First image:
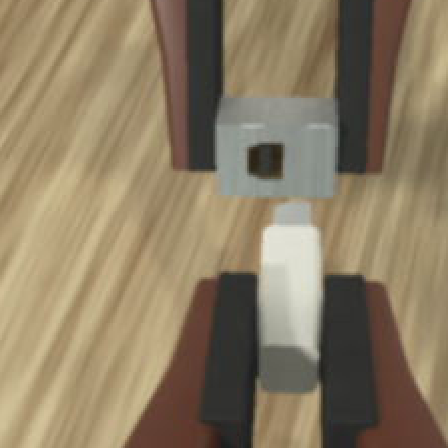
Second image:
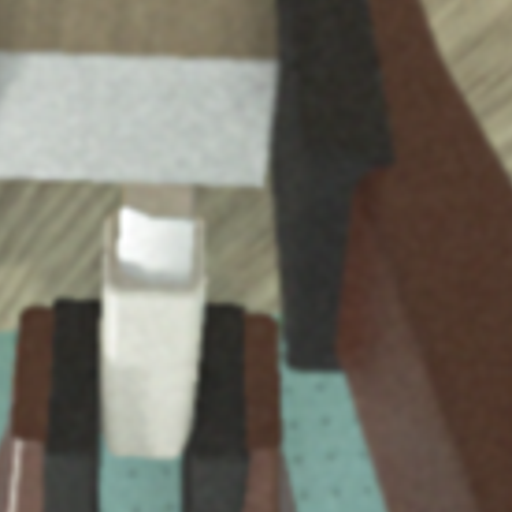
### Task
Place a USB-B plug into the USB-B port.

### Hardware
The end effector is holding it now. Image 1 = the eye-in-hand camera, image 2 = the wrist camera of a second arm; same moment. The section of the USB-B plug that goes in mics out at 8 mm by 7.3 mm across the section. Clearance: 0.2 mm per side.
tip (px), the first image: [292, 219]
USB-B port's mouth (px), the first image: [265, 161]
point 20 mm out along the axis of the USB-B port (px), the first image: [262, 201]
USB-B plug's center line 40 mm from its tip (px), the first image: [289, 334]
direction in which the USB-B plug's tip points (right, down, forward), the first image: [0.04, -0.59, 0.81]
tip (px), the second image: [158, 186]
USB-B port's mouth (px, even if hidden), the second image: [101, 112]
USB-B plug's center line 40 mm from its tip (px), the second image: [147, 380]
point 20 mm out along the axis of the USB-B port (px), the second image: [98, 239]
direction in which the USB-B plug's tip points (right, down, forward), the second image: [0.02, -0.67, -0.74]
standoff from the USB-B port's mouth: 17.4 mm
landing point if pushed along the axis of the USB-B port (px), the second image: [164, 73]
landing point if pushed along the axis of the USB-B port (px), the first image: [293, 183]
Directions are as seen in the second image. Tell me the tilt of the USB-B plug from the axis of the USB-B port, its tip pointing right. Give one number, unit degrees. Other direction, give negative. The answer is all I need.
0
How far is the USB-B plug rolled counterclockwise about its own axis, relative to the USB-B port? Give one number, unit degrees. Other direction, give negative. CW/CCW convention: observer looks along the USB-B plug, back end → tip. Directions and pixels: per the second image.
0
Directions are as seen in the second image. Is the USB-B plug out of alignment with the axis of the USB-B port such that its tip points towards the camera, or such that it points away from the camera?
towards
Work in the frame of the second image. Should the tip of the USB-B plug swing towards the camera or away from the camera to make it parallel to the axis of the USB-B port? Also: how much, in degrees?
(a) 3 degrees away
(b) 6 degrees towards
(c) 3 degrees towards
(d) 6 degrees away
a
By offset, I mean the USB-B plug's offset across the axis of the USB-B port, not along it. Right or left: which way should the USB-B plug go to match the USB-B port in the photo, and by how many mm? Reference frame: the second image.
Left, 5.9 mm
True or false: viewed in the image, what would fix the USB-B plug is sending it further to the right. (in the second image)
False
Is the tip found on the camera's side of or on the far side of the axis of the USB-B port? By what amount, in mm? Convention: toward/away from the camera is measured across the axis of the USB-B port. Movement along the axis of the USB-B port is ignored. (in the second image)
far side, 5.1 mm
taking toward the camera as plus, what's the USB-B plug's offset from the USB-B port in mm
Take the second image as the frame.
-5.1 mm
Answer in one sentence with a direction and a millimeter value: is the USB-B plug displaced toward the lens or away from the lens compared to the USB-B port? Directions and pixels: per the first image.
It is displaced 4.8 mm away from the lens.
